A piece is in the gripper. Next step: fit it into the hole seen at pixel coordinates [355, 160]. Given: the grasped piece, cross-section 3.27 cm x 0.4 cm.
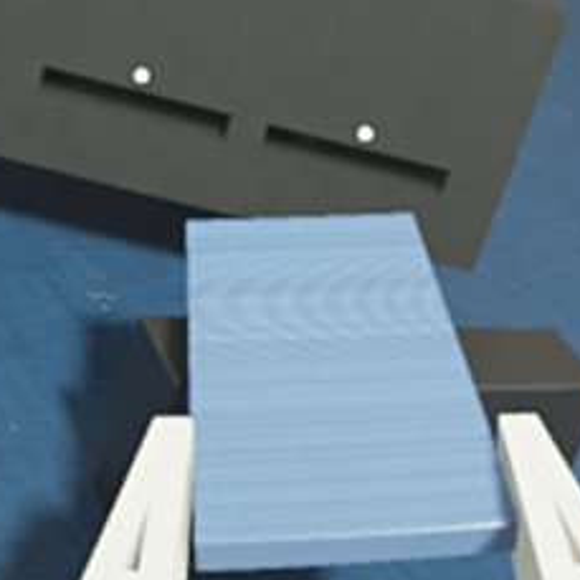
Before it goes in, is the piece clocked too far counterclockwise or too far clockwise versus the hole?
counterclockwise

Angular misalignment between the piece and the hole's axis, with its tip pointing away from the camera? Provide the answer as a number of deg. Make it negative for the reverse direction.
-1

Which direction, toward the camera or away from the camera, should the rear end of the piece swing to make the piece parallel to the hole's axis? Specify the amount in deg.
1° toward

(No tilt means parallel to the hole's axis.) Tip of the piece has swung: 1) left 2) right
1

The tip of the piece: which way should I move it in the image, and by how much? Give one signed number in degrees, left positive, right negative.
-2°

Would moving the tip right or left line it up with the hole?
right

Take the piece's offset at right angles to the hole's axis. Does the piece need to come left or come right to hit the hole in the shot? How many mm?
Right, 10.6 mm

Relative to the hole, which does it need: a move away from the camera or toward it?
away

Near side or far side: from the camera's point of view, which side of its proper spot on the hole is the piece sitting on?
Near side
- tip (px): (300, 229)
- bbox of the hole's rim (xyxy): [259, 123, 450, 196]
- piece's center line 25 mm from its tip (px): (316, 317)
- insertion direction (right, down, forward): [-0.04, -0.34, 0.94]
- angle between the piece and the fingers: 5°
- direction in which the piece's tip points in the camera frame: [-0.08, -0.35, 0.93]
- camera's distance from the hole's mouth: 23.7 cm
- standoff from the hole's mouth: 43.0 mm
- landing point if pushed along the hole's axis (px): (289, 120)
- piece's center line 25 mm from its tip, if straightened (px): (308, 315)
